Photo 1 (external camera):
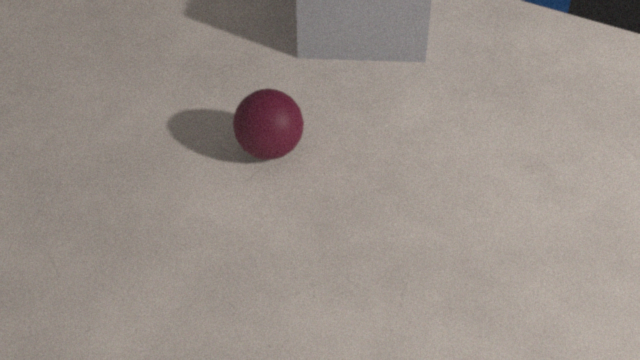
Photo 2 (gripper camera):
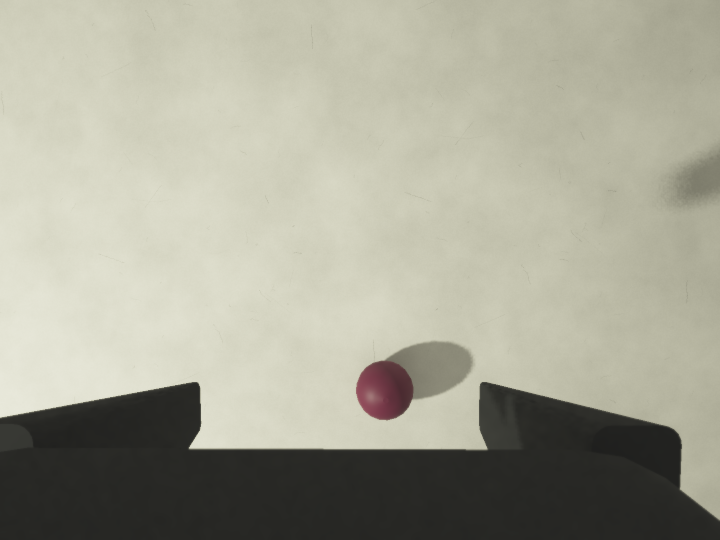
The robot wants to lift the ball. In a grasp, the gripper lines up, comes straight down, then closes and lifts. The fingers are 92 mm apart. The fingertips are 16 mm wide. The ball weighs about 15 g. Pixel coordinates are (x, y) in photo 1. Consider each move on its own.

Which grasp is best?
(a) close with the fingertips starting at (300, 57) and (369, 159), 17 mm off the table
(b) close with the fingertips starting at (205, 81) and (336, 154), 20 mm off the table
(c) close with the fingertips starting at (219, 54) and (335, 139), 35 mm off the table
(b)

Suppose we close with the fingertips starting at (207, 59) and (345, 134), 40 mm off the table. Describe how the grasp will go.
The fingers miss it, and close on air.

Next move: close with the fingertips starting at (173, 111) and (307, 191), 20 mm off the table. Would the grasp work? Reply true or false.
false

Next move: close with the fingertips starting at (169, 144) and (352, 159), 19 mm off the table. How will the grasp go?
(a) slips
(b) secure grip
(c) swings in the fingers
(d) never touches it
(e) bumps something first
a

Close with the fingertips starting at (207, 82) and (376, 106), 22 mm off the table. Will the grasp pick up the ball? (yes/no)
no
